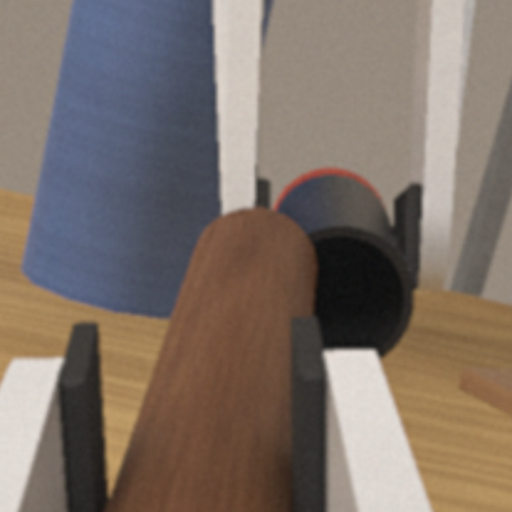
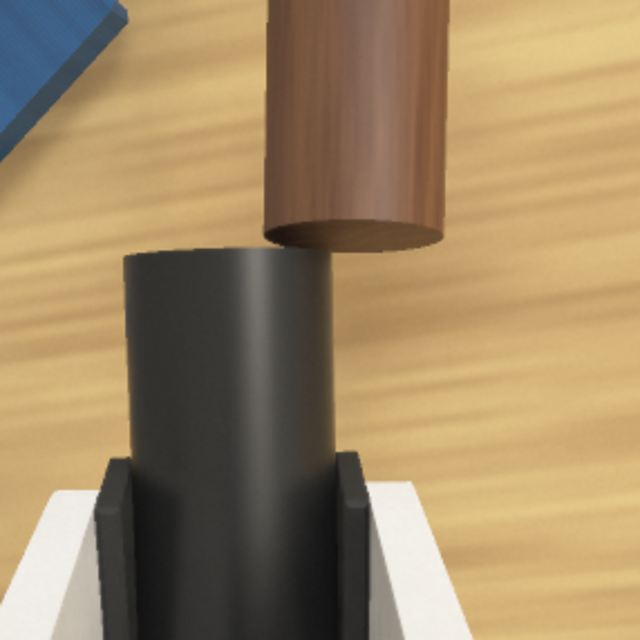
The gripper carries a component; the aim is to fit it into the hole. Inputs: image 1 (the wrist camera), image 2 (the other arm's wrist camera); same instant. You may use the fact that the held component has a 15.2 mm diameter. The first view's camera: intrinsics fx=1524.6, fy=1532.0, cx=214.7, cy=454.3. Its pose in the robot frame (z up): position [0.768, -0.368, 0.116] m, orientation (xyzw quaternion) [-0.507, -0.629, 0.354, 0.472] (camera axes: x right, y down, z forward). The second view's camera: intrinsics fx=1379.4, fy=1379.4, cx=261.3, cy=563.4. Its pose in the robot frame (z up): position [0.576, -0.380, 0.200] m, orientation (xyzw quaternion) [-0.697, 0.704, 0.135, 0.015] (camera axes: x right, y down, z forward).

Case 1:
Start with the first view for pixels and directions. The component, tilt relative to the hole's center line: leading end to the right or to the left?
Right

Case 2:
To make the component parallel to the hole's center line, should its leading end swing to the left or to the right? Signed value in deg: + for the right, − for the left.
-3

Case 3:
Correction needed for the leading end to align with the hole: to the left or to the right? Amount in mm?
Right, 10.6 mm

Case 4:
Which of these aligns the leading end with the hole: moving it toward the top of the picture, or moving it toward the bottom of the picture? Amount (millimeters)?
Down, 4.0 mm

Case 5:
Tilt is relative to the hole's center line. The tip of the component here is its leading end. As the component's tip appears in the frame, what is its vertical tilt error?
Tip tilted up

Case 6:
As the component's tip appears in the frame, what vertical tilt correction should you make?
Tip tilted down

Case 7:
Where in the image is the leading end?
(254, 268)

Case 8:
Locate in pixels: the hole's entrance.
(340, 299)

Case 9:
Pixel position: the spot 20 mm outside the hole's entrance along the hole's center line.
(346, 339)

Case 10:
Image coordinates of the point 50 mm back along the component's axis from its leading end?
(218, 432)

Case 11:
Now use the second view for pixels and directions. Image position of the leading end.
(353, 237)

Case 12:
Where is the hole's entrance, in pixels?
(227, 255)

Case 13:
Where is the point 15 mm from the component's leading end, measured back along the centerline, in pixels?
(356, 56)

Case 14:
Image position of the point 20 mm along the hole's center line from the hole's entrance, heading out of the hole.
(220, 14)

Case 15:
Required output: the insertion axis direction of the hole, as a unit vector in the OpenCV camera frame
[0.03, 0.99, 0.16]

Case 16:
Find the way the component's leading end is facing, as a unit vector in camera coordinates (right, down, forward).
[-0.02, 1.00, 0.05]

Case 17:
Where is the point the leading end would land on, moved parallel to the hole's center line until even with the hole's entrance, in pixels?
(353, 248)

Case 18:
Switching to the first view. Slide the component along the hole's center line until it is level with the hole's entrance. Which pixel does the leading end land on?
(254, 266)

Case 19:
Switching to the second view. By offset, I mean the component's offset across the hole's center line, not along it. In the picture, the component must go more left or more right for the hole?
More left

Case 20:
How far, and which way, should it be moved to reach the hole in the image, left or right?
10.8 mm left
